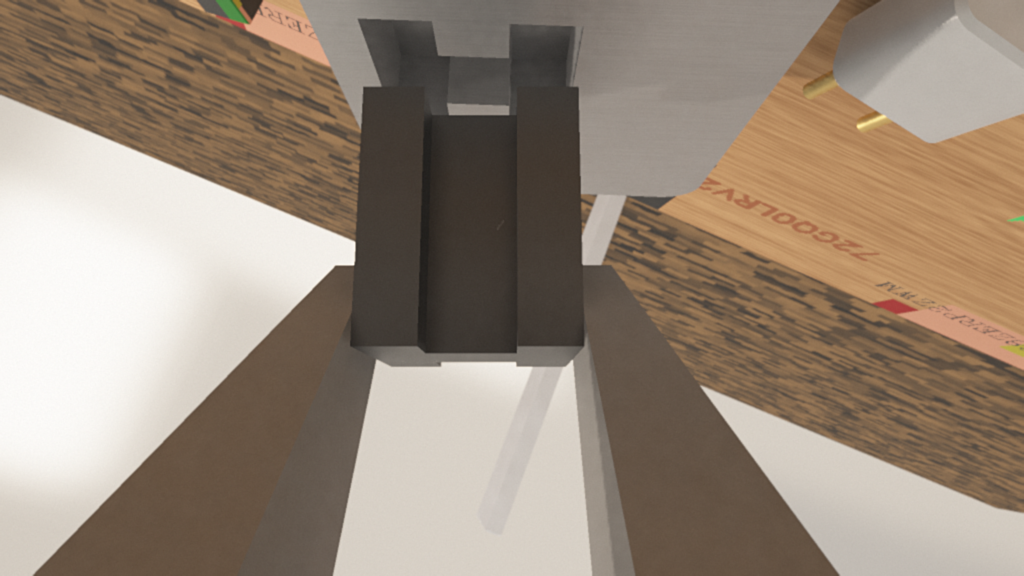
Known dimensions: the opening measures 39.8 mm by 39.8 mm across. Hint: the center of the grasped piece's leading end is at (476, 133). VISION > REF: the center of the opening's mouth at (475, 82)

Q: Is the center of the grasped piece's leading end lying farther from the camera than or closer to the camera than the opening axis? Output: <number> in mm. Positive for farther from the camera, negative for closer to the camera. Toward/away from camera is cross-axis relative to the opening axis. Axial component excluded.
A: -0.1
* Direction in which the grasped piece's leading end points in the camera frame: [0.00, -0.98, 0.21]

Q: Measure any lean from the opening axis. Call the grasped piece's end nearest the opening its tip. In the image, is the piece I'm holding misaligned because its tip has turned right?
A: No
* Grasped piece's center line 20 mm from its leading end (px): (475, 229)

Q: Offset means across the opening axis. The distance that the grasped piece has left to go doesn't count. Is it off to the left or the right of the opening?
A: right

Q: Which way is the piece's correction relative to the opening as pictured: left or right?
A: Left
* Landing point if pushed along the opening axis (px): (479, 82)

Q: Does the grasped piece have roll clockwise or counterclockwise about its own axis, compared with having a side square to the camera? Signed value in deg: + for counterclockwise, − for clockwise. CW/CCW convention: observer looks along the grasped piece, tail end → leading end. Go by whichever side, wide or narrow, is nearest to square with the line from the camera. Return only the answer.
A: 3

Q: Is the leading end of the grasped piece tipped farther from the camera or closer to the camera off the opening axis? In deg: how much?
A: 1 degree closer
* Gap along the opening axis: 11.3 mm
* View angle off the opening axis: 60 degrees
